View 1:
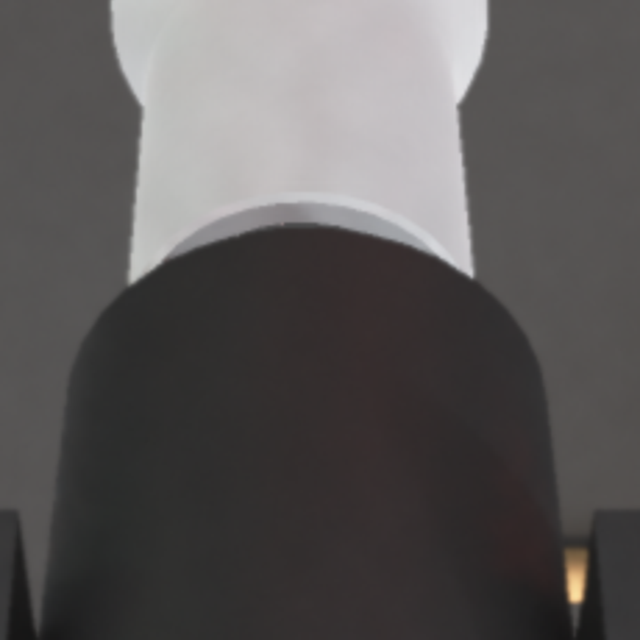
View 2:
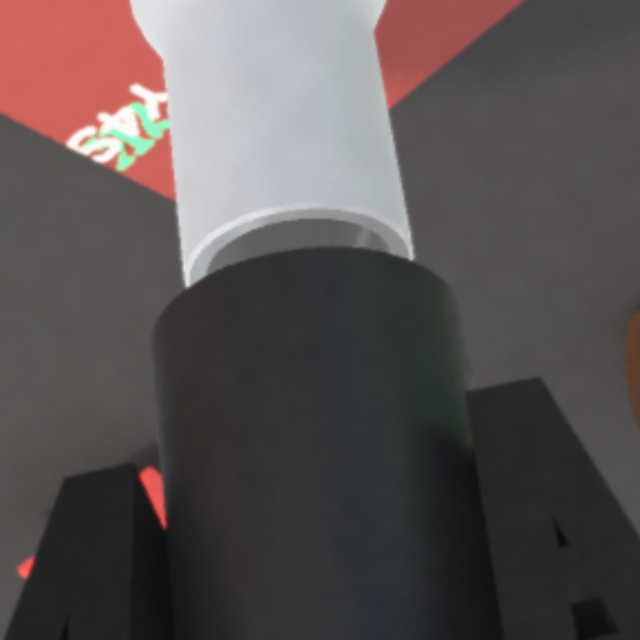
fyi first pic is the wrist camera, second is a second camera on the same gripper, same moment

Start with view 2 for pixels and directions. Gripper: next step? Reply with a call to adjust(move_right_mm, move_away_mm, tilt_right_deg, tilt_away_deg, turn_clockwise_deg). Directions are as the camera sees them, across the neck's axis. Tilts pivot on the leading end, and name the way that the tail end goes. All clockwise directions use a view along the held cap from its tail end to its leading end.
adjust(0.2, 0.2, 0, 0, 0)

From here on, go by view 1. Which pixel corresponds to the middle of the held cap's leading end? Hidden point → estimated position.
(306, 412)

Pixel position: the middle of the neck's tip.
(301, 337)

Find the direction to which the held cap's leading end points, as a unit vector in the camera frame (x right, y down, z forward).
[0.00, -0.49, 0.87]

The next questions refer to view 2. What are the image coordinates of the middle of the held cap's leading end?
(304, 329)

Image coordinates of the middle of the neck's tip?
(299, 271)

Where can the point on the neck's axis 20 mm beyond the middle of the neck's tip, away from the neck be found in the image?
(341, 570)

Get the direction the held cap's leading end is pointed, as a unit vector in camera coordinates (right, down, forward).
[-0.08, -0.75, 0.65]

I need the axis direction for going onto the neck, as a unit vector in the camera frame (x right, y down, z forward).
[-0.07, -0.76, 0.65]

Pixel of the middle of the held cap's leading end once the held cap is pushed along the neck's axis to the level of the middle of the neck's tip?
(296, 270)

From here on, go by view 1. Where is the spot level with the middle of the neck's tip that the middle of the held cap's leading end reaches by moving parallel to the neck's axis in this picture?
(305, 341)

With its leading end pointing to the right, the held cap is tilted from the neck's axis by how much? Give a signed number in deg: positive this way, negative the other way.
0.3
